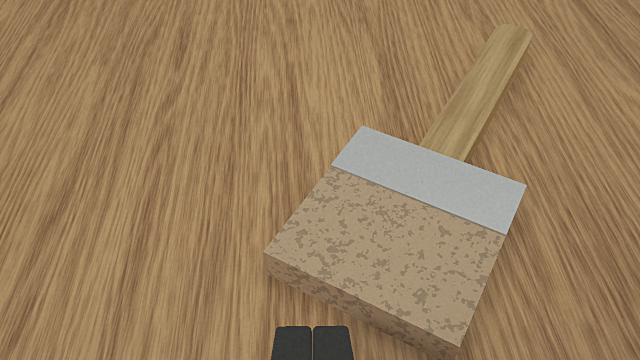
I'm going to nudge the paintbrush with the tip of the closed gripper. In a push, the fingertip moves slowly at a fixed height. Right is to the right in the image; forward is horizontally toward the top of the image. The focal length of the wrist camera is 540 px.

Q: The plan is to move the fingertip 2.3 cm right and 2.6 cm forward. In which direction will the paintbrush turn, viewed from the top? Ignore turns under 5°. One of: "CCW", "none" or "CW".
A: none

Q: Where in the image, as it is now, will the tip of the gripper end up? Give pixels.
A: (384, 277)
